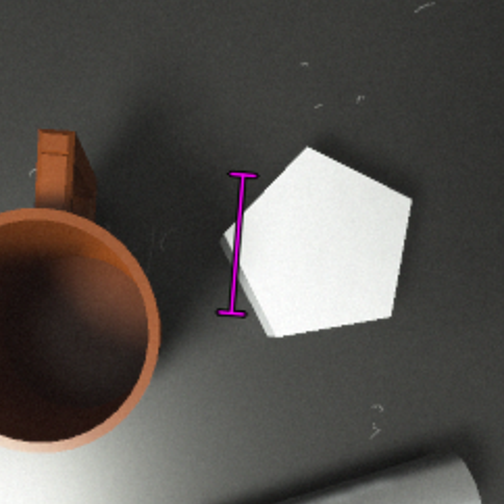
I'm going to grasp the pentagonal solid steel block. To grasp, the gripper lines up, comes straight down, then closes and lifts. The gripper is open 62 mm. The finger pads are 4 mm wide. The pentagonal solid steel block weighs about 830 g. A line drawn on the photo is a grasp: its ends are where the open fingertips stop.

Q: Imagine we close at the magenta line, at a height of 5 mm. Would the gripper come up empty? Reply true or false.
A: true
